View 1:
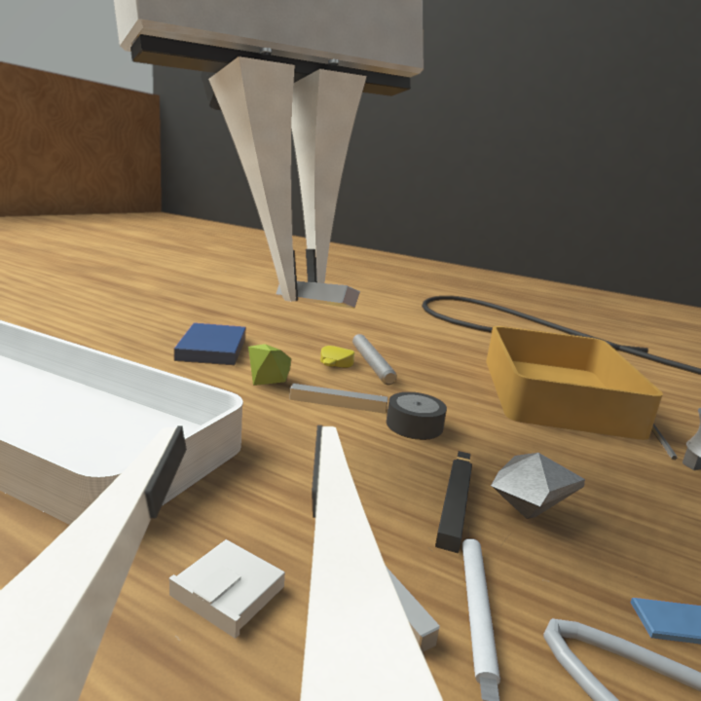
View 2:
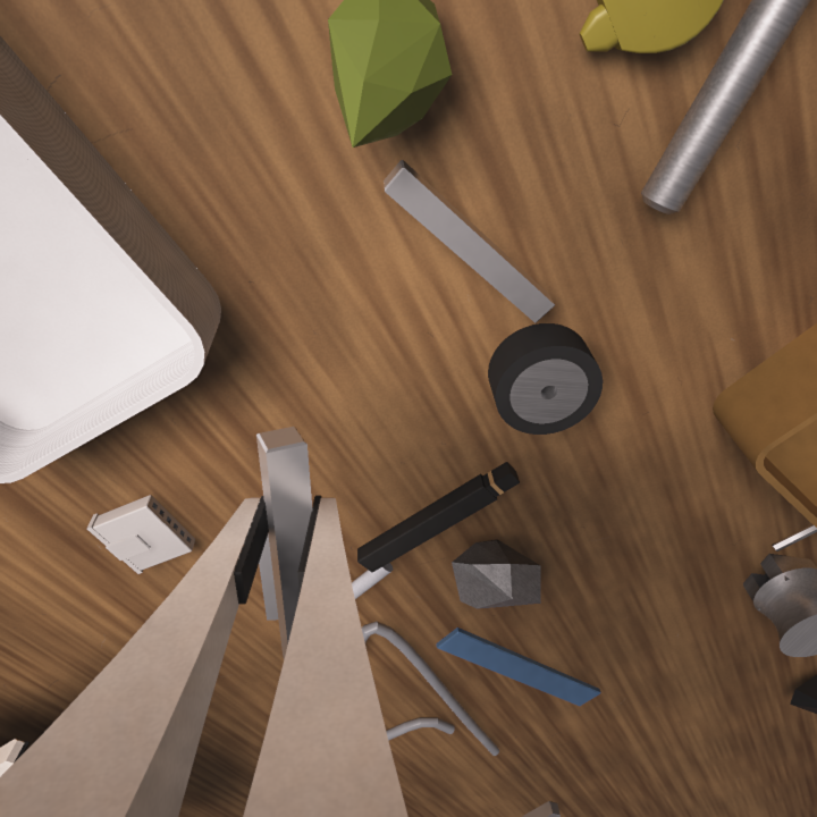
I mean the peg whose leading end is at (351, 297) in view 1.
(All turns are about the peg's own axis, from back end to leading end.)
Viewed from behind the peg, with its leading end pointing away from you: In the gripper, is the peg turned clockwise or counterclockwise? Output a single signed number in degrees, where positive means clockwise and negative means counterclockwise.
-24.9

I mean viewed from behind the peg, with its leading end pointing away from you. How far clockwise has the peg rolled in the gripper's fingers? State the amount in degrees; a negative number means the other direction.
-24.9

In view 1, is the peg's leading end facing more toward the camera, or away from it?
toward

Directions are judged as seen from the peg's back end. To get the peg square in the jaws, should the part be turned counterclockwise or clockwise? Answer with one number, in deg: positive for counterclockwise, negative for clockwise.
-24.9
